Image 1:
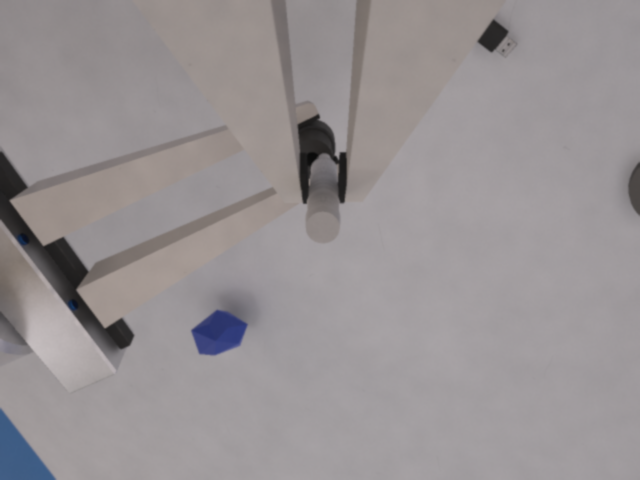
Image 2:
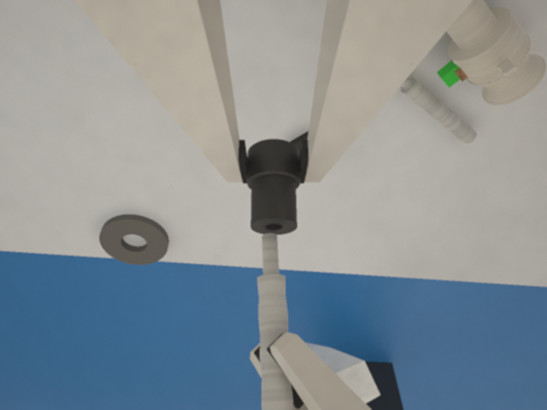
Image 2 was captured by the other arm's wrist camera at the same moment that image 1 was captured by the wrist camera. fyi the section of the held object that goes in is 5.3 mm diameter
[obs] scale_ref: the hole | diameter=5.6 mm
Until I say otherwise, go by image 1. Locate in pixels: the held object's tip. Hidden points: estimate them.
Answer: [324, 160]
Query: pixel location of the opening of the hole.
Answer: [312, 159]
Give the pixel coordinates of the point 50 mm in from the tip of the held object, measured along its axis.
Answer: [323, 202]
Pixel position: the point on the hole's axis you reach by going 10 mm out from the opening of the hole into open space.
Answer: [312, 167]
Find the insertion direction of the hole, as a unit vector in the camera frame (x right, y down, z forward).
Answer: [0.00, -0.43, 0.90]
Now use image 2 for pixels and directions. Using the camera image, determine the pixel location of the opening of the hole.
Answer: [273, 227]
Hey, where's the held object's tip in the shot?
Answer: [269, 235]
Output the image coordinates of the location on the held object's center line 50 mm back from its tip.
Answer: [276, 396]
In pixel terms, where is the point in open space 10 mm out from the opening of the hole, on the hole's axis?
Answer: [274, 256]
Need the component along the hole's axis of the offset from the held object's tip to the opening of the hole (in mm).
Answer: 1.5 mm
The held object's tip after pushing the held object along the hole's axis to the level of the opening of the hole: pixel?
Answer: [269, 231]
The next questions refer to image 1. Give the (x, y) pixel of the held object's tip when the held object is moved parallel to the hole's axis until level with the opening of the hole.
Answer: [324, 159]
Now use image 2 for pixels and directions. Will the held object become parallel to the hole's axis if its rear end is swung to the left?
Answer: Yes
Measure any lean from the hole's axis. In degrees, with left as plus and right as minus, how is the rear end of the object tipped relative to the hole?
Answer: -2°
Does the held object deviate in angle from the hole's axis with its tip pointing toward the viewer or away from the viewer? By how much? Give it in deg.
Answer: 0°
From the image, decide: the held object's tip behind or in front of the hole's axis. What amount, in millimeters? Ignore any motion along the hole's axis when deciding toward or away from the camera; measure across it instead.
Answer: Behind, 4.2 mm
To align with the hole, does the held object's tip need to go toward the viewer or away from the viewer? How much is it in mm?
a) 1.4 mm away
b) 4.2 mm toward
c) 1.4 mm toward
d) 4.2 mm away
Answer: b
